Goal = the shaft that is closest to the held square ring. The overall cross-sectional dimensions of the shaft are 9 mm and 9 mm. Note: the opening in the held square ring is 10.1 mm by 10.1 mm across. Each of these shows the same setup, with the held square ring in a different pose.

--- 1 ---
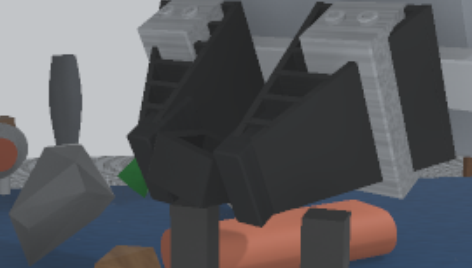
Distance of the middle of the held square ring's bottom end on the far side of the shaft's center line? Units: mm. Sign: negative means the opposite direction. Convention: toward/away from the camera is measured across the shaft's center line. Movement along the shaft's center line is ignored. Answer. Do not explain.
0.2
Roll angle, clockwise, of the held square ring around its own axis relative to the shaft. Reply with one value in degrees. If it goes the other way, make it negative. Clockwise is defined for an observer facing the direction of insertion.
21
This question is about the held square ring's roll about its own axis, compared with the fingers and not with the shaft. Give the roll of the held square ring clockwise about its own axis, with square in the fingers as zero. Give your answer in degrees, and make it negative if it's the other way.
-1
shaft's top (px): (194, 202)

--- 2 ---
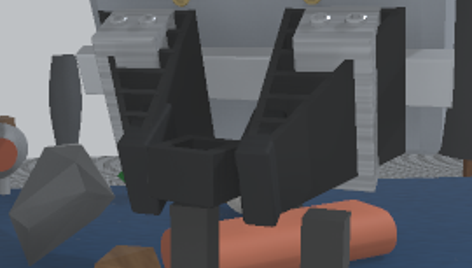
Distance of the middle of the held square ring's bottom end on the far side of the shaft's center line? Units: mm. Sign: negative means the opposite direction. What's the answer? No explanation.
-5.3
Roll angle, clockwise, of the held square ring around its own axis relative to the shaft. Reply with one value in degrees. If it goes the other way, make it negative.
13
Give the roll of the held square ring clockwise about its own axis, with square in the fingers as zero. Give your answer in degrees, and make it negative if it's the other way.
13
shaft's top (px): (194, 202)

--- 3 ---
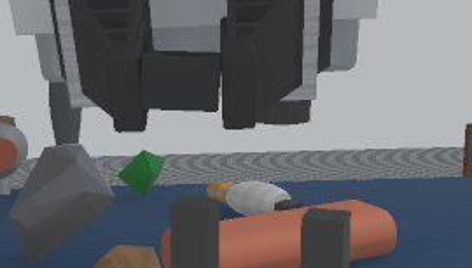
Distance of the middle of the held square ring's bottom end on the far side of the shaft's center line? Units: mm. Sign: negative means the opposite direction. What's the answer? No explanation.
1.7
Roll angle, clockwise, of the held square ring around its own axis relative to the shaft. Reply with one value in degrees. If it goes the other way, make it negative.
-17
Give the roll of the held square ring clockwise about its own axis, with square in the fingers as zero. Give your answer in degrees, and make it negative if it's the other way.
0
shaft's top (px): (194, 202)
